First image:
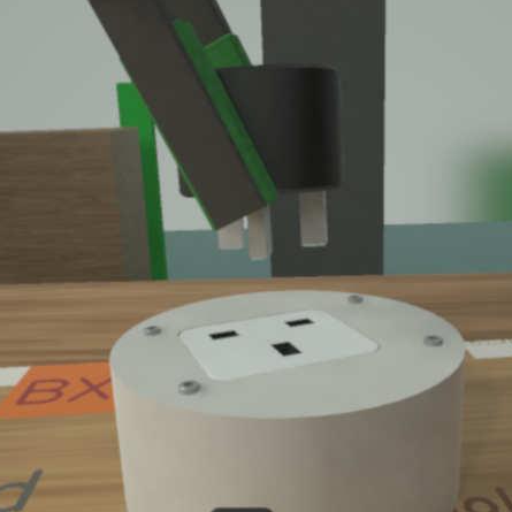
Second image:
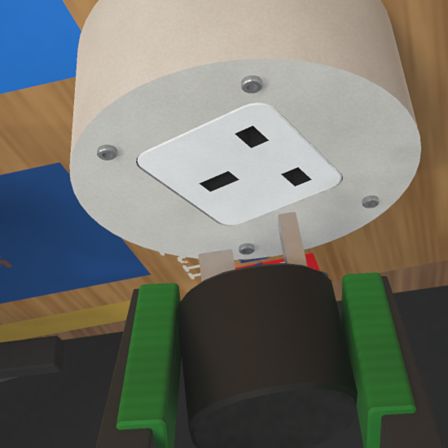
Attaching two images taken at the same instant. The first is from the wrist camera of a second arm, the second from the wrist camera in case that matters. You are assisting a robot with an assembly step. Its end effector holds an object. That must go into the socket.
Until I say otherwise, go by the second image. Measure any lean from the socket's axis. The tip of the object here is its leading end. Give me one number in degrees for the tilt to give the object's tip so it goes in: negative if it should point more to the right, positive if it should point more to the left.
-4°
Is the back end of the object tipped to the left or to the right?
right
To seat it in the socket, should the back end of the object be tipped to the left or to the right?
left
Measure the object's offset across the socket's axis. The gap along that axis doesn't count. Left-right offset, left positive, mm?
1 mm
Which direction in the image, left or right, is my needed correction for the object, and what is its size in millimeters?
Right, 1 mm
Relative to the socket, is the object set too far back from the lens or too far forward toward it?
Too far forward toward the lens, 1 mm.
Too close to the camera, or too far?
Too close.
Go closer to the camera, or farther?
Farther.
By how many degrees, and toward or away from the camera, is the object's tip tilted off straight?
2 degrees, away from the camera.
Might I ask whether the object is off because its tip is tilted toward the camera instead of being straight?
No
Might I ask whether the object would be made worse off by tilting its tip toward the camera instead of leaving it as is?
No
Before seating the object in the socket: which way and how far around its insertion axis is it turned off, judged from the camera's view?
clockwise 30°
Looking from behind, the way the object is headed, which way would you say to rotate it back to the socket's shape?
Counterclockwise.
